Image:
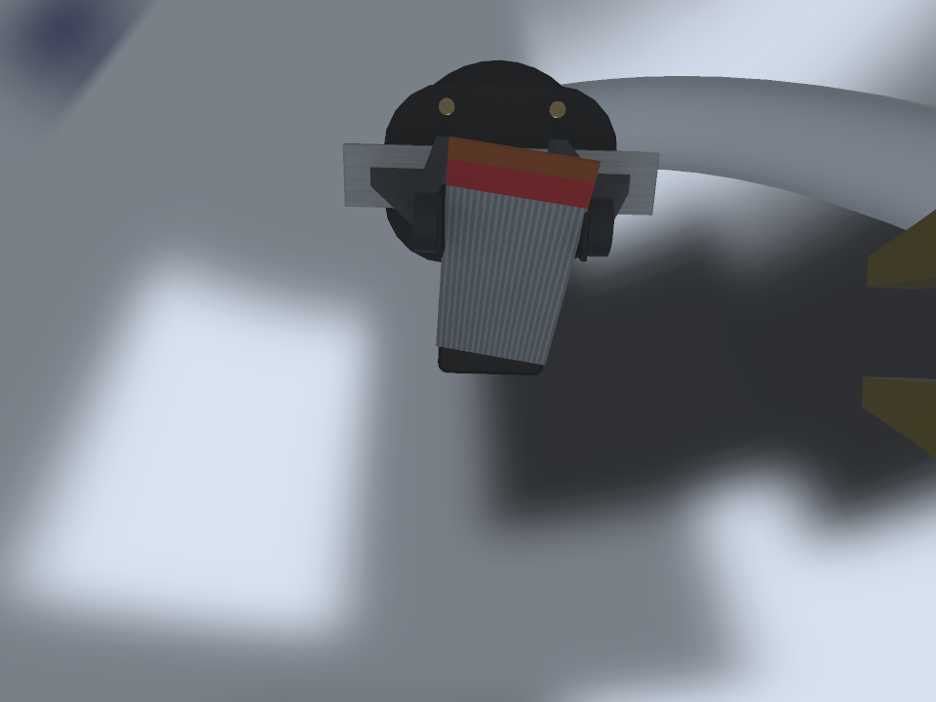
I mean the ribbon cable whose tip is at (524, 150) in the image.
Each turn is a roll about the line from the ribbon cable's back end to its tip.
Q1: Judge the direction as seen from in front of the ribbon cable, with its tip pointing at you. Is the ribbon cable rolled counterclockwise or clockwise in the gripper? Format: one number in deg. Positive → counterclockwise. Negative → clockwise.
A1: -8
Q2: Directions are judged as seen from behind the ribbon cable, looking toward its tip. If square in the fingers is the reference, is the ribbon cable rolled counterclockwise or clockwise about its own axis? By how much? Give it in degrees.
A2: Counterclockwise, 8°
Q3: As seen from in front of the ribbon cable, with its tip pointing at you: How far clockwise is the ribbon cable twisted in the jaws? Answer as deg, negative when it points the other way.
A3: 8
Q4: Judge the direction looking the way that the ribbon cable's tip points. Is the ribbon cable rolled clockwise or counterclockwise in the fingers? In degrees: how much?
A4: Counterclockwise, 8°
